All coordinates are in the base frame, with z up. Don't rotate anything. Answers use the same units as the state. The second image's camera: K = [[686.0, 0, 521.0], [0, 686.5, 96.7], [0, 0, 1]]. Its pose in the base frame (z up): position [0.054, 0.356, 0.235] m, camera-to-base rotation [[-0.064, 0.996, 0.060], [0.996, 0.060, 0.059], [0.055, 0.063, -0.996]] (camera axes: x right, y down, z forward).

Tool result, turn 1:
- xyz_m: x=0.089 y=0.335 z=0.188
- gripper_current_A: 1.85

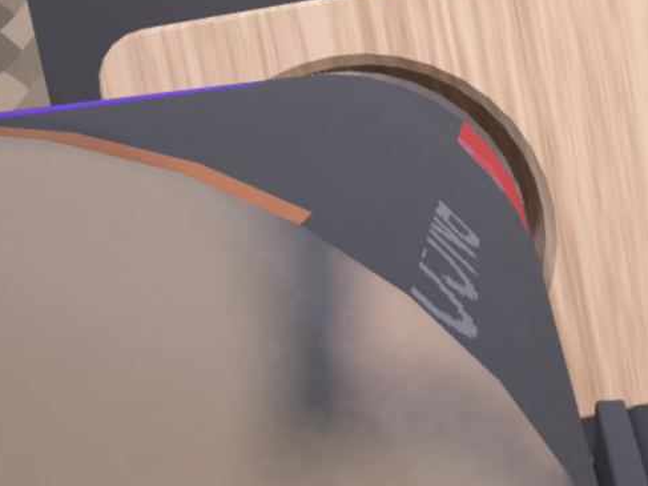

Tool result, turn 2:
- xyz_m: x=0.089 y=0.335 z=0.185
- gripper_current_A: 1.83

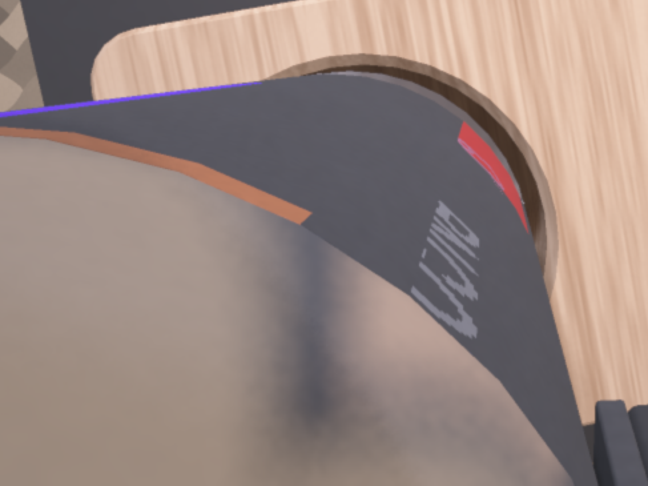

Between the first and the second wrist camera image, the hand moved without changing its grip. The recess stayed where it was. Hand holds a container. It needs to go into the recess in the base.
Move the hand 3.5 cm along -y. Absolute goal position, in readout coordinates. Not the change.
x=0.089 y=0.300 z=0.185

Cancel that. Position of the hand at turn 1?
x=0.089 y=0.335 z=0.188
